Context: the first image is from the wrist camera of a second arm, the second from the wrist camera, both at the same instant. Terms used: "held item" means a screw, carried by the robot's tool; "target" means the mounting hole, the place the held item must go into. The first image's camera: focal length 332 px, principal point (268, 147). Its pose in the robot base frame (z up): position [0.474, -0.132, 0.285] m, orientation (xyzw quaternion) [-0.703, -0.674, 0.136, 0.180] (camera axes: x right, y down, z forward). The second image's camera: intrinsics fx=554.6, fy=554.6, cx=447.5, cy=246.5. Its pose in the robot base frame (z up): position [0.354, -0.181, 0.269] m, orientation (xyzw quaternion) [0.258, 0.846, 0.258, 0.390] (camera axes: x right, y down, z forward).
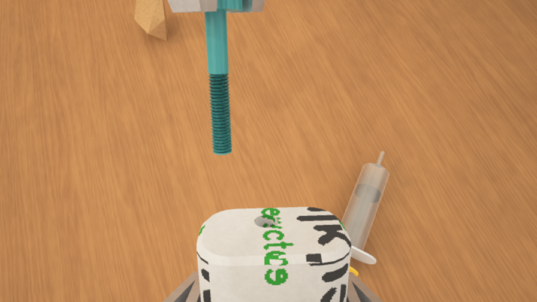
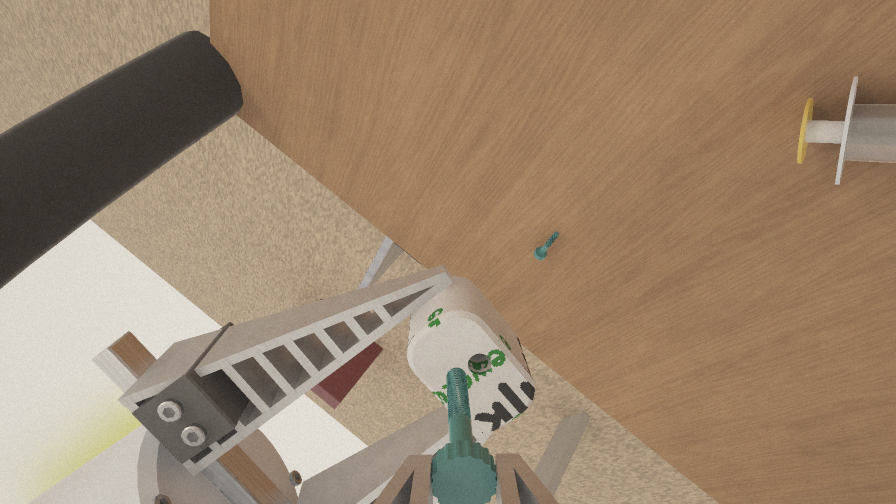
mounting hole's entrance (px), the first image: (266, 221)
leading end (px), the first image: (222, 151)
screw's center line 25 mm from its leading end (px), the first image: (215, 20)
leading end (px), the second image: (456, 376)
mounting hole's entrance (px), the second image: (479, 364)
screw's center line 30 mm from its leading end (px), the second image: (464, 482)
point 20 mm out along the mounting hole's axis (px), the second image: (488, 414)
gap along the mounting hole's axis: 16.8 mm
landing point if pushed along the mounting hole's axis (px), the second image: (453, 338)
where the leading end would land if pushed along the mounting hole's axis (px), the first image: (226, 223)

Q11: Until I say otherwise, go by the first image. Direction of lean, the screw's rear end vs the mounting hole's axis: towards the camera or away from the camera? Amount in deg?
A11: 0°

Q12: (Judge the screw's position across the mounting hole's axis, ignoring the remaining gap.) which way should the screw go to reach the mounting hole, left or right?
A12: right

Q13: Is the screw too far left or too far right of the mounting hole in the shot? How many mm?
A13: Left, 8.9 mm
